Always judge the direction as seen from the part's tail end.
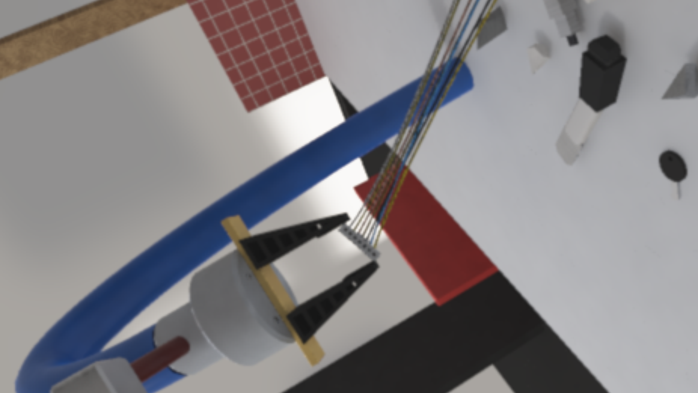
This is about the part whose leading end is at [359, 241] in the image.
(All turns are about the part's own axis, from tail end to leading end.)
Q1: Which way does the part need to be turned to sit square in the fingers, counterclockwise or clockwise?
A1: counterclockwise

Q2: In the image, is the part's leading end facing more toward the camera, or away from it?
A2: toward
